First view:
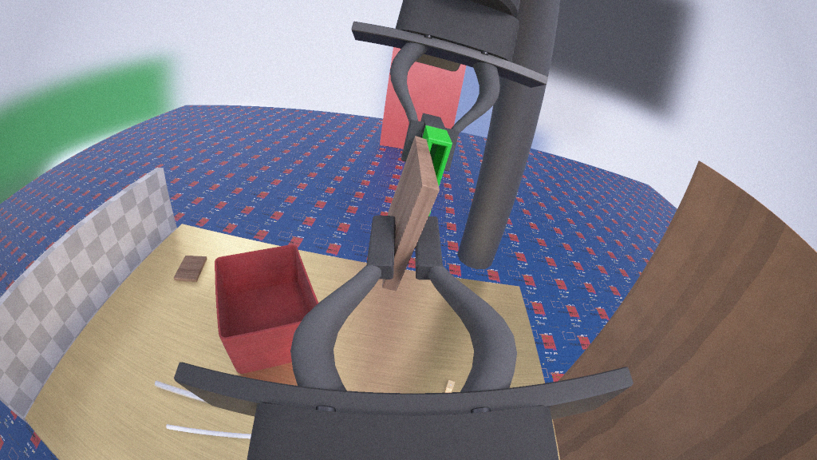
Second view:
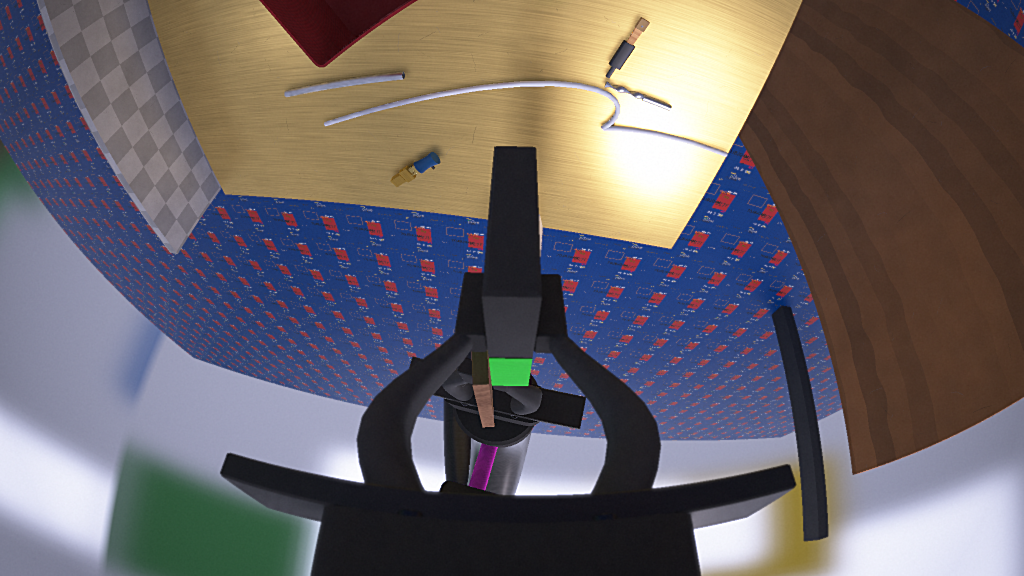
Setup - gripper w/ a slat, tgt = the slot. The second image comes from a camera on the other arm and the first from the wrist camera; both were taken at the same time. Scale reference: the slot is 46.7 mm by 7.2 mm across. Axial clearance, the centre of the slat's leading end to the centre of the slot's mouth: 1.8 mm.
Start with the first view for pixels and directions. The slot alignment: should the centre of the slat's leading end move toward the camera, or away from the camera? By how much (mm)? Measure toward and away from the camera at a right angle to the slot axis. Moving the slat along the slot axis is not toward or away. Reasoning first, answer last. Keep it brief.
The first view: leading end at (406, 177), slot at (427, 185)
The second view: leading end at (478, 328), slot at (511, 320)
Let g be the gap along the axis, d the offset away from the first view's camera, and s the offset to the right in the first view
s ≈ -10.8 mm
In the first view it looks -5.8 mm out along the axis: 0.44 g + 0.89 d + 0.07 s = -5.8
In the second view it looks 3.4 mm out along the axis: 0.47 g - 0.84 d + 0.27 s = 3.4
Solving: g = 1.8 mm, d = -6.5 mm
So: Away, 6.5 mm

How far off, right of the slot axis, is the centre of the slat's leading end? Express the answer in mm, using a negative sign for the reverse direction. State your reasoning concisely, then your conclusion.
Leading end at (406, 177), slot at (427, 185)
Gap along the axis ≈ 1.8 mm
Pushed straight in, it lands at (406, 176)
Its miss has a component of 20.4 px left
Scale that way ≈ 1.89 px/mm
Offset = 20.4 / 1.89 = 10.8 mm
So: -10.8

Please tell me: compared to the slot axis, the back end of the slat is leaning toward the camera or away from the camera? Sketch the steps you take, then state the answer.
If it were straight, the slat would be seen about 24° from end-on
It's seen about 22° from end-on
Its back end leans 24 - 22 = 2° toward the camera, so its leading end points away from the camera
So: Toward

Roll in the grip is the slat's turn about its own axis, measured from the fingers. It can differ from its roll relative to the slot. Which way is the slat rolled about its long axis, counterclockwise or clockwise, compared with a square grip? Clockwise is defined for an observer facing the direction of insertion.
Clockwise

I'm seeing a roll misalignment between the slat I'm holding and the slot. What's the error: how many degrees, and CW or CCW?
5° CW

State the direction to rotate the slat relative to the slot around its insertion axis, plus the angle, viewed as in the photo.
counterclockwise, 5°

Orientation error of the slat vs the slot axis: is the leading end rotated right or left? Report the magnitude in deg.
Left, 1°

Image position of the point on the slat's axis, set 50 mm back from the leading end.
(407, 228)

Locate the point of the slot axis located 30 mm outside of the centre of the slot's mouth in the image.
(431, 215)

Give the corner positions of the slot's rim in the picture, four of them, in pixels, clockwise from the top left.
(432, 143), (446, 147), (422, 222), (410, 220)

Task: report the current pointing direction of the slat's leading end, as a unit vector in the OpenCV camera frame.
[-0.02, -0.52, 0.85]

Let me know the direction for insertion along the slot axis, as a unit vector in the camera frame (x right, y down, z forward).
[-0.01, -0.55, 0.83]

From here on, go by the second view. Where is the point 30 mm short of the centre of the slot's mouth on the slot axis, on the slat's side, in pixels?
(510, 351)

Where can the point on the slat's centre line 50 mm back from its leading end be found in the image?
(485, 377)

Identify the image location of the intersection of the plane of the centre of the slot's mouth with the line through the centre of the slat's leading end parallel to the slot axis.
(478, 326)

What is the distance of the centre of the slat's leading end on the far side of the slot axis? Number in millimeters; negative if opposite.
-1.8
